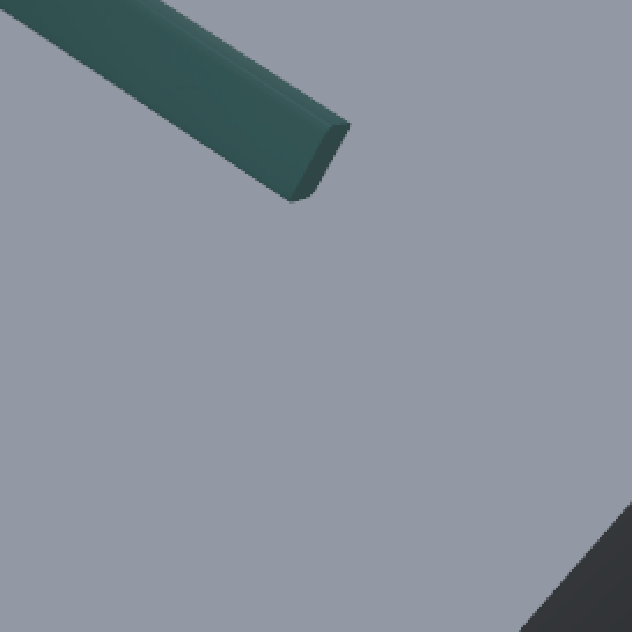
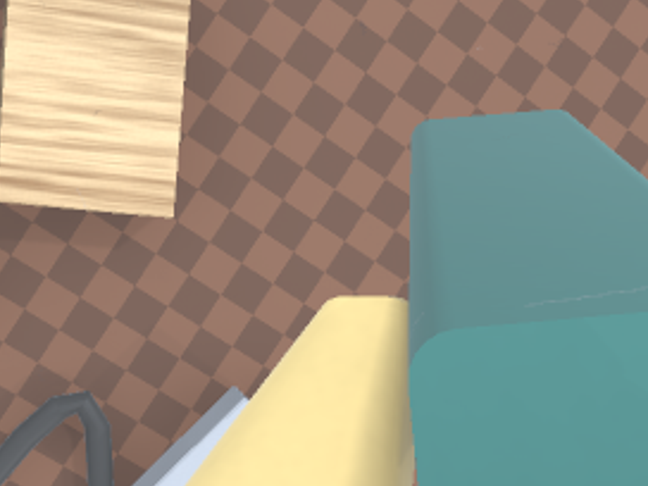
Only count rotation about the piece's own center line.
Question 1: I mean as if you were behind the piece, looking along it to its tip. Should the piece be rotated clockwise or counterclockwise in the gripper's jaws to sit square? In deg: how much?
Clockwise, 4.3 degrees
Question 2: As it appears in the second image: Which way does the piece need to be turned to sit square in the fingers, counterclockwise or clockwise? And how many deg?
Clockwise, 4.3 degrees
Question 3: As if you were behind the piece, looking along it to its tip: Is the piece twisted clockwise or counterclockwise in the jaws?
Counterclockwise
